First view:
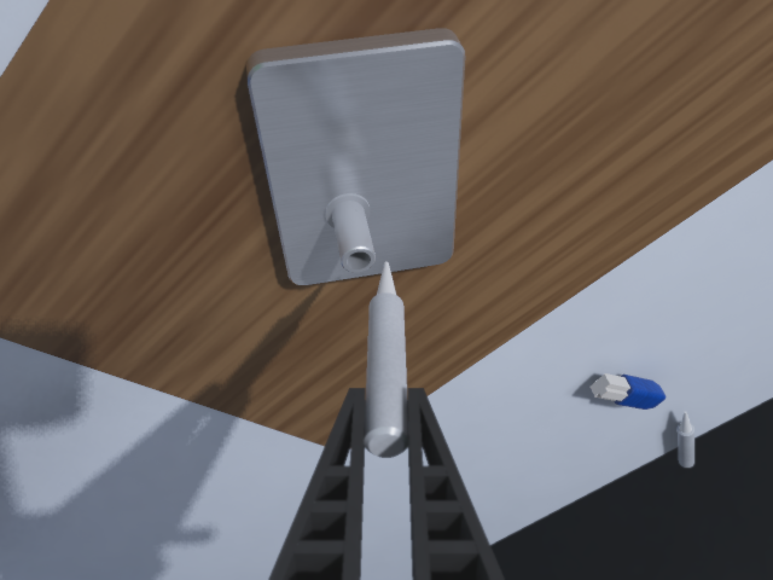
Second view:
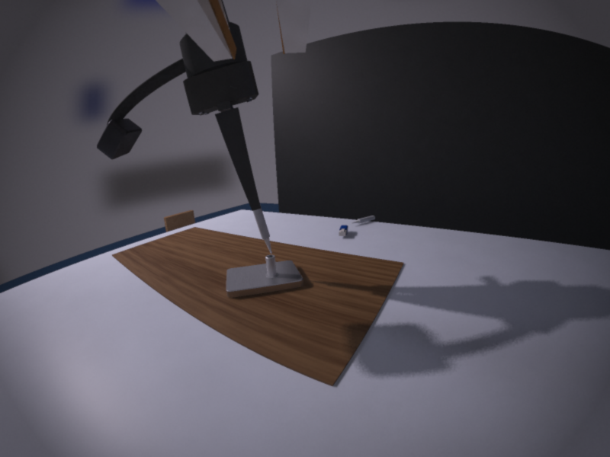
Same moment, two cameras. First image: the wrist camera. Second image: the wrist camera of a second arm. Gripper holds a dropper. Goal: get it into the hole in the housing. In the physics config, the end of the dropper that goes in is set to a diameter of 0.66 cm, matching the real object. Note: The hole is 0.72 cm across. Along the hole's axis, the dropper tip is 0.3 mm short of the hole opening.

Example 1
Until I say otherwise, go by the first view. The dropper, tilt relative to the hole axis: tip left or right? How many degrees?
Right, 8°
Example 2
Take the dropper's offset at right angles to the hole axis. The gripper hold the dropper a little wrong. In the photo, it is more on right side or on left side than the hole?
Right side
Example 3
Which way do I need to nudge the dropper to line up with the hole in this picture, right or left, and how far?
Left, 8 mm
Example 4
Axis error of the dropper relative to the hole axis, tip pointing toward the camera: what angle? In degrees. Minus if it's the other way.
-14
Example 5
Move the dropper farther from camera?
No
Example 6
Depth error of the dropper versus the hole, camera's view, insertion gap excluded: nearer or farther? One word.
farther
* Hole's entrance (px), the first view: [358, 260]
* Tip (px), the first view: [386, 263]
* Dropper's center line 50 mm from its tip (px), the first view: [386, 377]
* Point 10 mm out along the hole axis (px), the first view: [364, 284]
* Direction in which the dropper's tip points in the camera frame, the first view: [0.00, -0.57, 0.82]
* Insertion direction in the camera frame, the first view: [-0.18, -0.72, 0.67]
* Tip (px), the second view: [271, 253]
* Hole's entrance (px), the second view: [270, 256]
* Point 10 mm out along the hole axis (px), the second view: [269, 247]
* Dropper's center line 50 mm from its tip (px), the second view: [258, 214]
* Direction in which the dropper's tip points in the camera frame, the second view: [0.20, 0.86, 0.48]
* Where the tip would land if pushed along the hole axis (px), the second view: [271, 253]
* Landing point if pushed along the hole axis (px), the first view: [386, 262]
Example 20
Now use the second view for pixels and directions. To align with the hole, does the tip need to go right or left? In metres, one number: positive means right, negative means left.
-0.002
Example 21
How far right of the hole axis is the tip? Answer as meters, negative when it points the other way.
0.002
